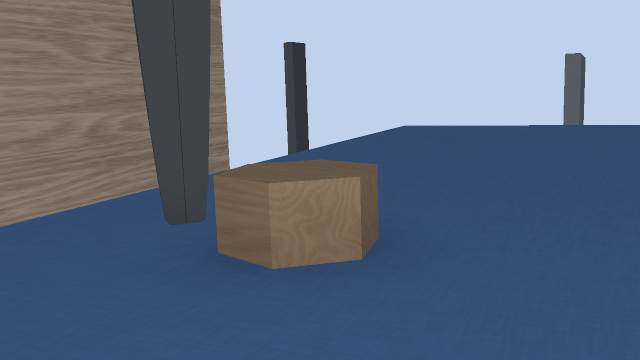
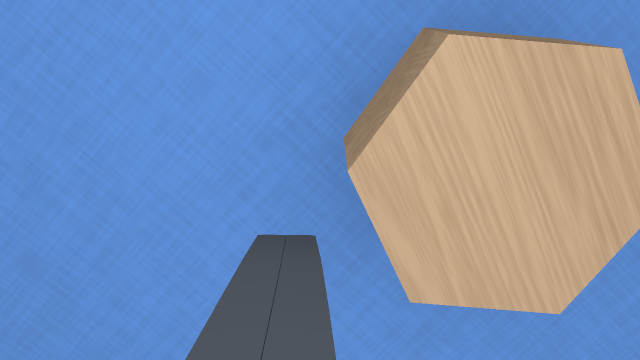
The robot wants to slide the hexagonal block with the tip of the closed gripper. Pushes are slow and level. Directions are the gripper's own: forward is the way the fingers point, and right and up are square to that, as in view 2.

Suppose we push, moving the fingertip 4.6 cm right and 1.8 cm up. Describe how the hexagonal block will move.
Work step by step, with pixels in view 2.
The push goes from (287, 242) to (473, 175).
In view 2, it goes mostly right.
The center of mass is at (488, 164). Projected to the push's height, it's at (491, 167).
The push's line passes through the center of mass.
Pushing right, through the center of mass, slides it with almost no turn.
Answer: It slides along with almost no turn.

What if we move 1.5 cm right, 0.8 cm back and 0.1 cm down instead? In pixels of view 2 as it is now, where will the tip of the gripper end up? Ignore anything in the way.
(347, 261)
